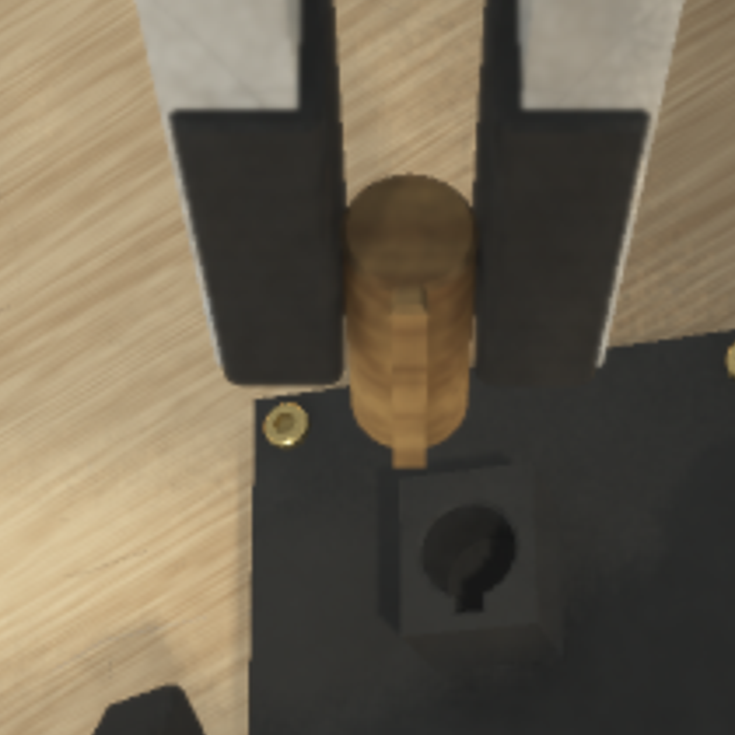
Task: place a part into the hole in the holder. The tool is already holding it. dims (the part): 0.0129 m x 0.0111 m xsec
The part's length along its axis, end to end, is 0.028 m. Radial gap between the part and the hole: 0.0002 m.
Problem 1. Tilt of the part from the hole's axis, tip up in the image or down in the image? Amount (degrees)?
3 degrees down

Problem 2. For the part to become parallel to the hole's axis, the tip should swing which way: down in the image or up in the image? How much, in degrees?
3 degrees up

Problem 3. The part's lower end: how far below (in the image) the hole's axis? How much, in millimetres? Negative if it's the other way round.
-1.0

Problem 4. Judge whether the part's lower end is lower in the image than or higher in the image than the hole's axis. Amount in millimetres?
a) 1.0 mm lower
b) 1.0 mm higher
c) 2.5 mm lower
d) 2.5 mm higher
b

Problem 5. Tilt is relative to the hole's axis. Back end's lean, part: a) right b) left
a

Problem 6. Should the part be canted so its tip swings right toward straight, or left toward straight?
Right
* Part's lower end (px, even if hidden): [409, 399]
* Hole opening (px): [466, 548]
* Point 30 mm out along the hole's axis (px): [388, 448]
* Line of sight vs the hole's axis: 25 degrees
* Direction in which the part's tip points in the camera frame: [0.00, 0.30, 0.95]
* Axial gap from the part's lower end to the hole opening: 38.2 mm
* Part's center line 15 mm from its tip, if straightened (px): [358, 327]
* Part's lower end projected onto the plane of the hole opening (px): [505, 537]
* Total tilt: 17 degrees
